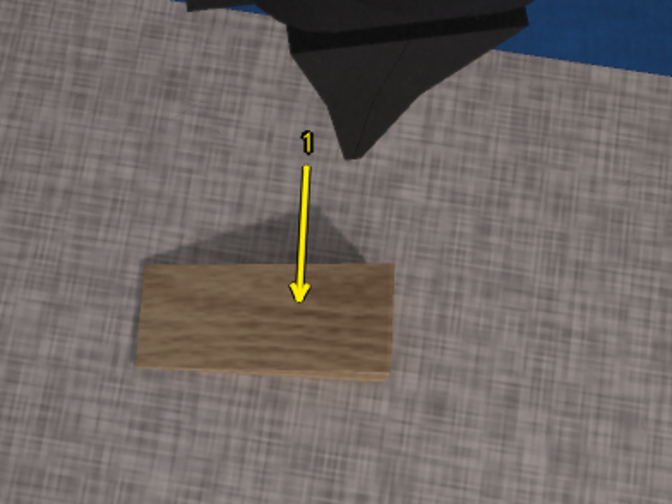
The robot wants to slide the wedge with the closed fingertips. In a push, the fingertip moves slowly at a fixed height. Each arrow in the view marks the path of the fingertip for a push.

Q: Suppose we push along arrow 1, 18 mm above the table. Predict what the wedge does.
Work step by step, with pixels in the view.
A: The push goes from [306, 167] to [299, 299].
In the view, it goes mostly down.
The center of mass is at [296, 321].
The push's line passes through the center of mass.
Pushing down, through the center of mass, slides it with almost no turn.
Answer: It slides along with almost no turn.
